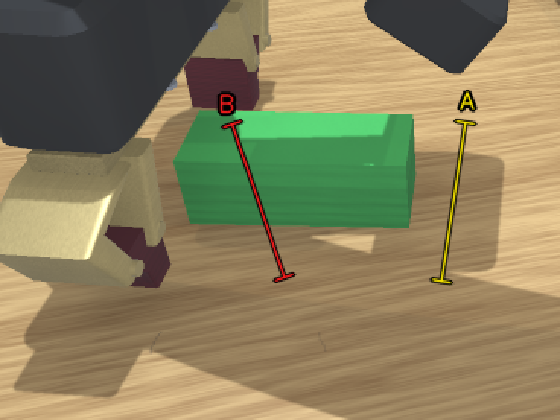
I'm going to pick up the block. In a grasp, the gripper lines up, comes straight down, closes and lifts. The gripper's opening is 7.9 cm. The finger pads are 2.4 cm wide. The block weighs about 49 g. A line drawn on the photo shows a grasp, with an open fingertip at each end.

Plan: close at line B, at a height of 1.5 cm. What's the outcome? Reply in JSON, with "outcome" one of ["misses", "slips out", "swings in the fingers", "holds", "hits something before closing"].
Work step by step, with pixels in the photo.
Open fingertips: [232, 124] and [284, 277]
Way in: clear.
The fingers overlap it by 1.2 cm from their tips.
Width at the pads: 3.2 cm
Once gripped, the pads press on it head-on.
Weight: about 49 g
Center of mass: [303, 168], 1.9 cm horizontally from the middle of where it's gripped
The pads can hold that.
Answer: {"outcome": "holds"}
